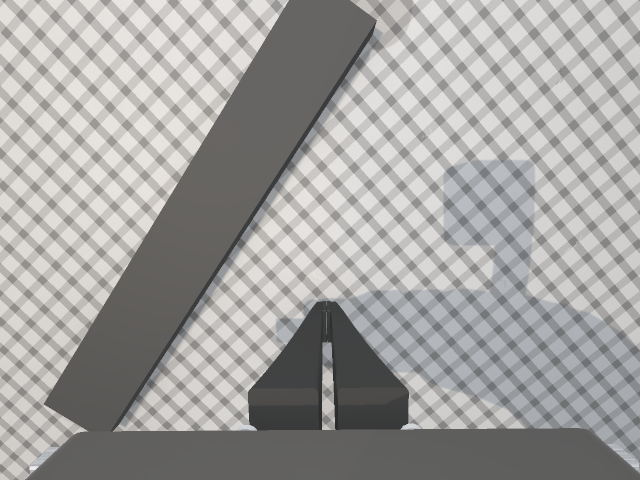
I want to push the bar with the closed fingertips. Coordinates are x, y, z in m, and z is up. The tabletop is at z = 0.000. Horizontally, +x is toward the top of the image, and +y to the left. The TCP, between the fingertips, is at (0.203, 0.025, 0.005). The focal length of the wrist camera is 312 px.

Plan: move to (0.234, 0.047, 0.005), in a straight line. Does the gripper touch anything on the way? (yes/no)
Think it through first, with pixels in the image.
Path of the gripper's tip: (326, 315) to (285, 256)
Height above the table: 0.005 m to 0.005 m
Nothing is in the way.
Answer: no

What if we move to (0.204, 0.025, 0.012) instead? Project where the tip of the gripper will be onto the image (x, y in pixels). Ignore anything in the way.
(326, 318)

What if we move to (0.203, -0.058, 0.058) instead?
(561, 371)
